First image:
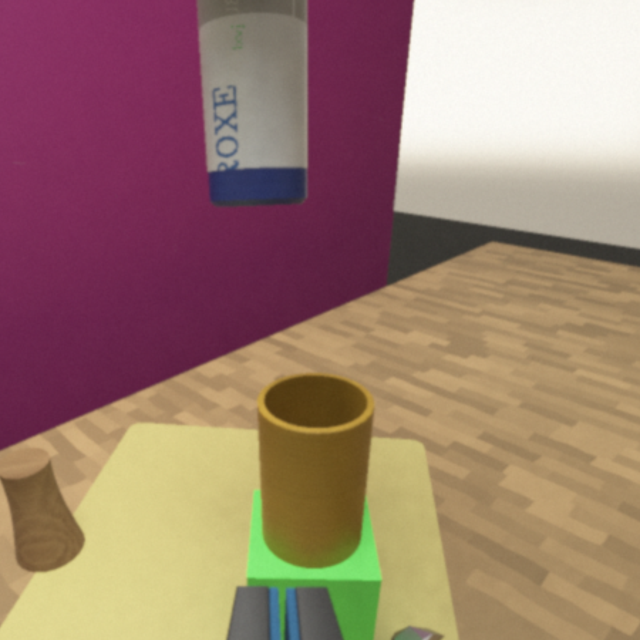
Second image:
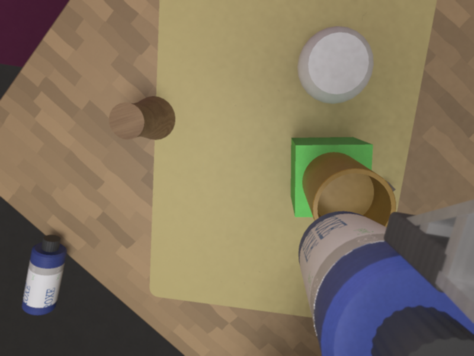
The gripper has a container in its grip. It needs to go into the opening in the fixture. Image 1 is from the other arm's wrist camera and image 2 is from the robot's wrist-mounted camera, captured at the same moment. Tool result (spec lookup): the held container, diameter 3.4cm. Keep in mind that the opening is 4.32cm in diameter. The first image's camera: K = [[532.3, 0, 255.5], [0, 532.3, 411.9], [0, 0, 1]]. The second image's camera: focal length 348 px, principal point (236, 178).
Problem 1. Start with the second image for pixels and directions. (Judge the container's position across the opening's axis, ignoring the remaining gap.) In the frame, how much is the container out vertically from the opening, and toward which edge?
3.9 mm, toward the top edge
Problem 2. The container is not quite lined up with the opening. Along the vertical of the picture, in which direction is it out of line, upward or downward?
Upward
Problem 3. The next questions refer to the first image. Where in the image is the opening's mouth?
(315, 399)
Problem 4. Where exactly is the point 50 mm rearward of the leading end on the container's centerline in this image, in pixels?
(253, 36)
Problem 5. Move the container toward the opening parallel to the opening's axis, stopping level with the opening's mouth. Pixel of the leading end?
(263, 394)
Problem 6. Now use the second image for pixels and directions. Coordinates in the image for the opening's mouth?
(353, 208)
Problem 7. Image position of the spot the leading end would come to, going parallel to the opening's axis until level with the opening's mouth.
(317, 201)
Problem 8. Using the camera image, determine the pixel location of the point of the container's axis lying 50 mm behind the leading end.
(379, 301)
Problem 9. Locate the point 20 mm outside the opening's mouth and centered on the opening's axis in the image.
(362, 219)
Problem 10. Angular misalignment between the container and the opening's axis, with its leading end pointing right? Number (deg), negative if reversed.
1
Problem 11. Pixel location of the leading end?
(342, 254)
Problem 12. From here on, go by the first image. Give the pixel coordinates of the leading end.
(258, 205)
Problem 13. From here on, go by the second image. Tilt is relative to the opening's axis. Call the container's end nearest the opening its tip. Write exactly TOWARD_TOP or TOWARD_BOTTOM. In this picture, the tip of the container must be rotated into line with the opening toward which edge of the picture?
TOWARD_TOP
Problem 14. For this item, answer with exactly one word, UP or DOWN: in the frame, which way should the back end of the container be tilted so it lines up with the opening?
DOWN
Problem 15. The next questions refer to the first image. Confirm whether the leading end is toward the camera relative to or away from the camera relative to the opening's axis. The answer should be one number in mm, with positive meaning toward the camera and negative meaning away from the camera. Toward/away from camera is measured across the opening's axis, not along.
-4.4
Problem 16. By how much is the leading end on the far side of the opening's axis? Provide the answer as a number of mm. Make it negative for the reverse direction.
4.4
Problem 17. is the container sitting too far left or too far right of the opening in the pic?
too far left
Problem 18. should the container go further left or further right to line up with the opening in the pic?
further right
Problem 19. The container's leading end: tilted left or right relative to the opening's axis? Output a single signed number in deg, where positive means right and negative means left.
1
